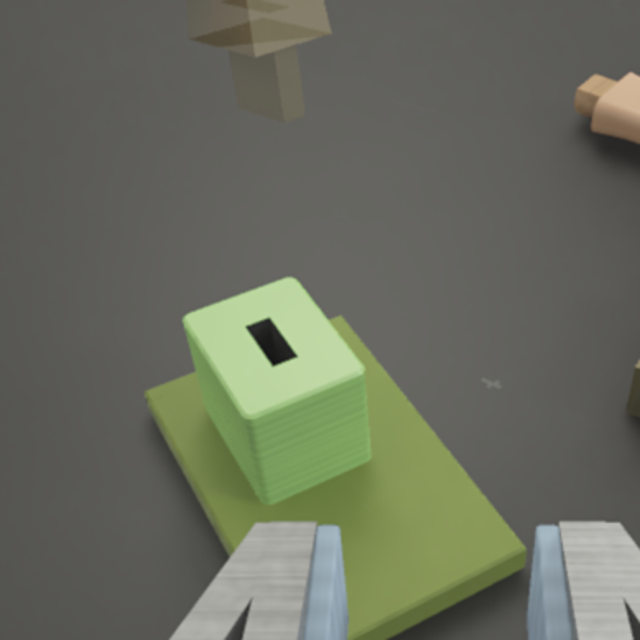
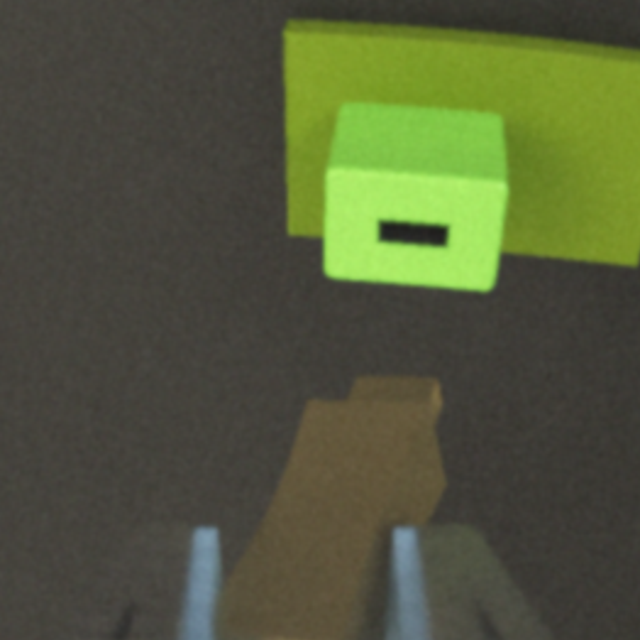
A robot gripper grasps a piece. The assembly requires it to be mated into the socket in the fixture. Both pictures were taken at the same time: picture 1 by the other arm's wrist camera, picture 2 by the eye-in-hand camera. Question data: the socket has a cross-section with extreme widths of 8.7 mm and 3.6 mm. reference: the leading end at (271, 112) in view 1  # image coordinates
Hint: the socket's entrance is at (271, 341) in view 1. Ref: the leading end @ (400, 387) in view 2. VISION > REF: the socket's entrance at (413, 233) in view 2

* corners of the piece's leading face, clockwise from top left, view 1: (238, 108), (259, 101), (305, 116), (284, 124)
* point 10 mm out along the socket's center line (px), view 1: (260, 279)
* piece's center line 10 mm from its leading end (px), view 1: (255, 11)
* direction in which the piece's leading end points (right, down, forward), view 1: [0.05, 0.80, 0.59]
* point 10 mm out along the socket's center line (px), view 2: (409, 285)
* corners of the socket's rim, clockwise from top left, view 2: (377, 218), (450, 224), (447, 248), (376, 242)
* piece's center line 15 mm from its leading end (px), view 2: (354, 502)
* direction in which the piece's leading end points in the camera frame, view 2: [0.32, -0.67, 0.67]
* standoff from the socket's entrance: 3.05 cm
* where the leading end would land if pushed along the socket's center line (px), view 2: (413, 203)
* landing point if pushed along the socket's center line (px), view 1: (301, 328)

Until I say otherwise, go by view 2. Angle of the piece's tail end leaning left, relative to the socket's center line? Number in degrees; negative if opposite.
+12

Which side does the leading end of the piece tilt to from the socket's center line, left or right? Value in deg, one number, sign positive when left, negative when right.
-12

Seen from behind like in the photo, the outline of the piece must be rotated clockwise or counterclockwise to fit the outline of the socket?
clockwise

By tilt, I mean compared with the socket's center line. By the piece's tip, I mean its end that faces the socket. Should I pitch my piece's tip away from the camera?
No.

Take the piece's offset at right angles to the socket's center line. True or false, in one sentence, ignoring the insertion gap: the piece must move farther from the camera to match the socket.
True, it must move farther from the camera.

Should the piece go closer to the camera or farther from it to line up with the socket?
Farther

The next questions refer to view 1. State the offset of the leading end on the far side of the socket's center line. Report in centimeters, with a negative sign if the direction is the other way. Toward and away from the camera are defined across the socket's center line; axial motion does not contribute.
+0.16

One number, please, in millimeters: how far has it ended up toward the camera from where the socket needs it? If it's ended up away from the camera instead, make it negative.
-1.6 mm
